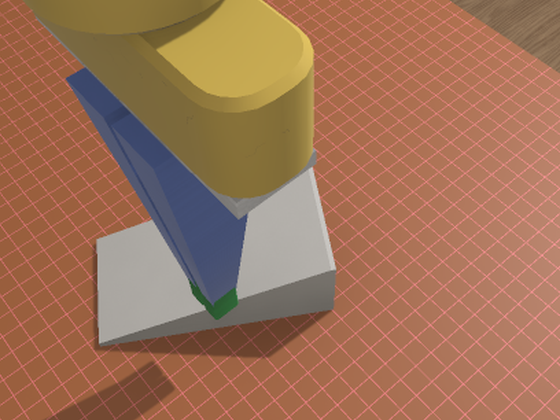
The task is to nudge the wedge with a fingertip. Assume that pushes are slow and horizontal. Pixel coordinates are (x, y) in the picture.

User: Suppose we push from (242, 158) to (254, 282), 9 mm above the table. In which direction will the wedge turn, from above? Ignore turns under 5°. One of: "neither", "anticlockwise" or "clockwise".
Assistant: clockwise

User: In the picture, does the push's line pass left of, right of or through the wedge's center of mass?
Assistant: Right of it

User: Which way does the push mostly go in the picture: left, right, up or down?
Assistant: down
